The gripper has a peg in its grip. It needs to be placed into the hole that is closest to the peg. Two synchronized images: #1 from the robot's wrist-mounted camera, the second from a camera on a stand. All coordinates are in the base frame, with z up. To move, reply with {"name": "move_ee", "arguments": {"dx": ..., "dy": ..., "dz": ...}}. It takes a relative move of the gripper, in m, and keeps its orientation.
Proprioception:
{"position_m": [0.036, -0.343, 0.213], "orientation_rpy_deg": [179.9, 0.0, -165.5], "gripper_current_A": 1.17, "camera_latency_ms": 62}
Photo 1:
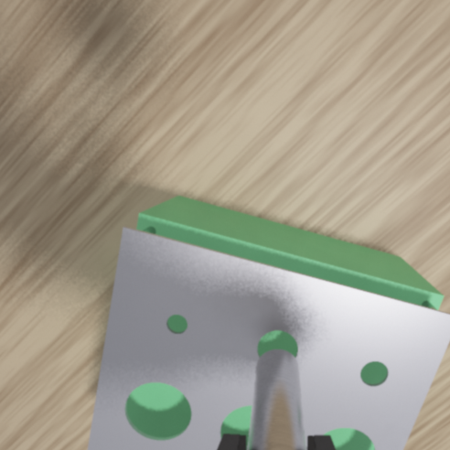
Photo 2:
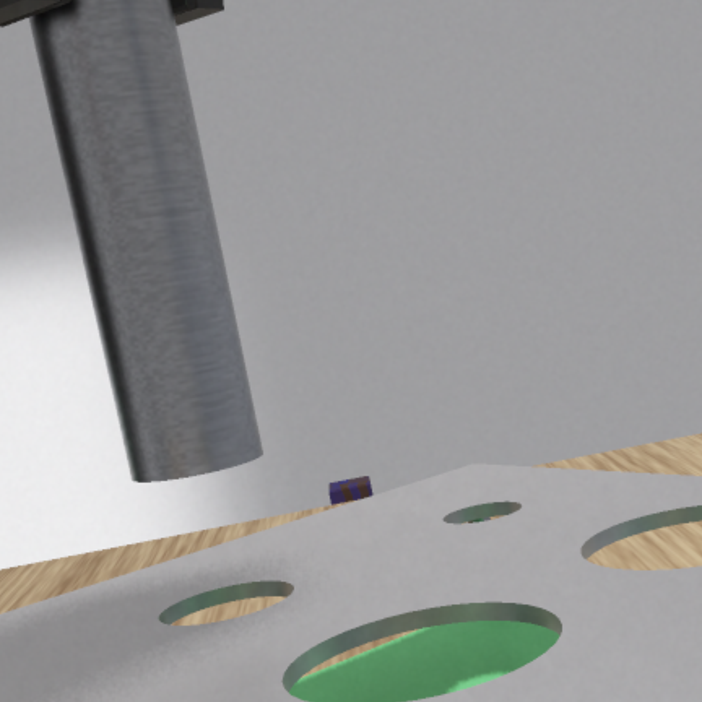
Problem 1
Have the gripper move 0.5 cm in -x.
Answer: {"name": "move_ee", "arguments": {"dx": -0.005, "dy": 0.000, "dz": 0.000}}
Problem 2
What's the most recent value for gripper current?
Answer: 1.17 A
